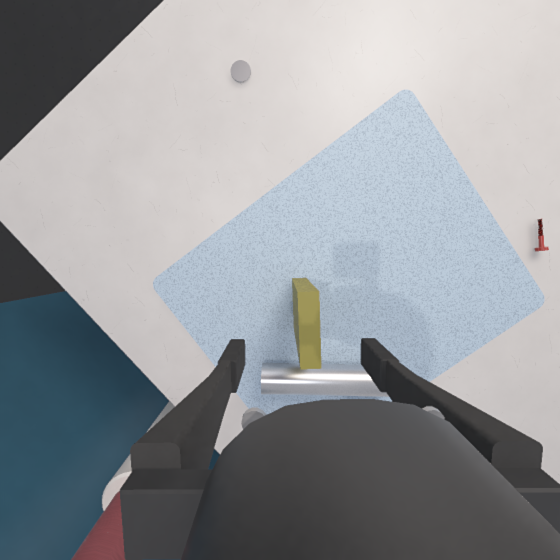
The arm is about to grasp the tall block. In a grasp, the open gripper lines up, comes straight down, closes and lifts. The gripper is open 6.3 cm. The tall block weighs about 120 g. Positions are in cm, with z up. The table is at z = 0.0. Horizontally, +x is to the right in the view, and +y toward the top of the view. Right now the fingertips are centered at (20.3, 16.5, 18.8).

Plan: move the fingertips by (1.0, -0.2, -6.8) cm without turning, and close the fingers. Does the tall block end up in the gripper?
No
